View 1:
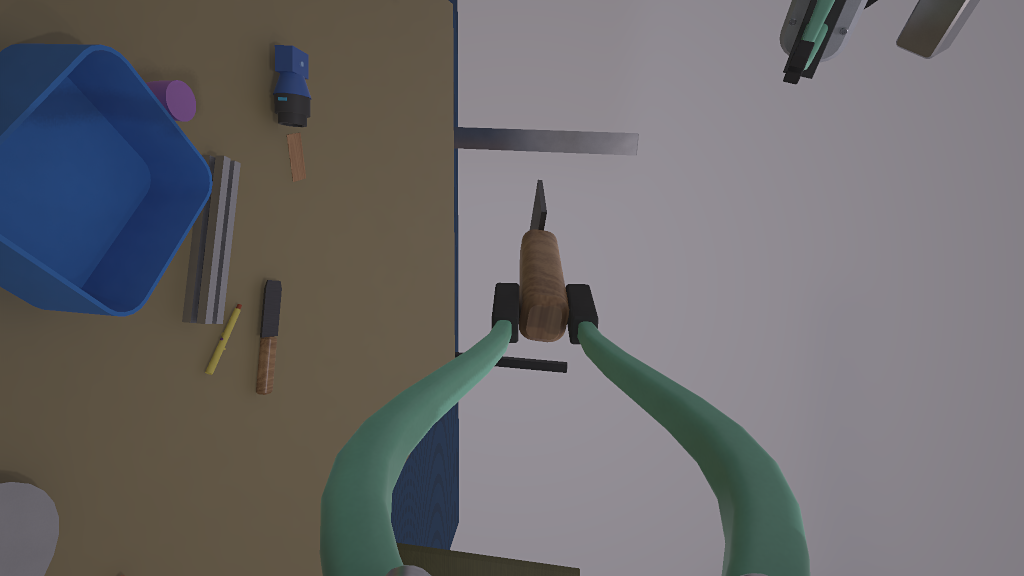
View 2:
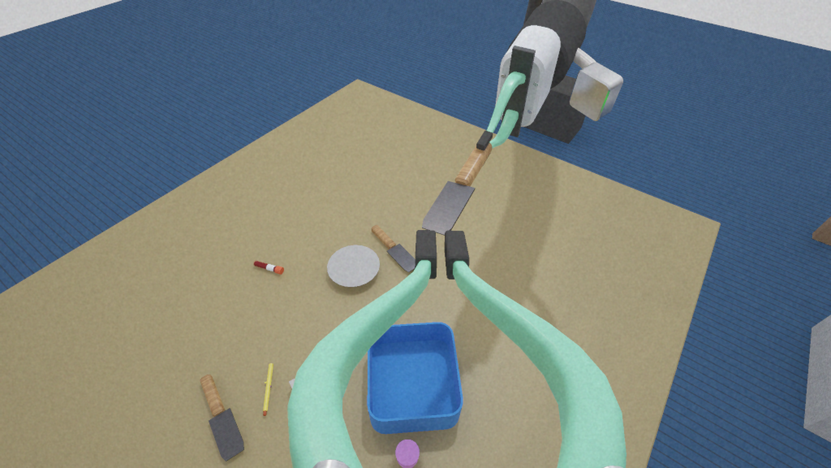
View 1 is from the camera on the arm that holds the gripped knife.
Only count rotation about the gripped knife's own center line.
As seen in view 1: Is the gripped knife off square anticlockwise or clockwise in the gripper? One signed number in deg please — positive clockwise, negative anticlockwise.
7

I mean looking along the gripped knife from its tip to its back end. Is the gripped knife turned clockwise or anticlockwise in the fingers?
Anticlockwise

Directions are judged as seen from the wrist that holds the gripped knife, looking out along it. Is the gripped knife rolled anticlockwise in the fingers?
No
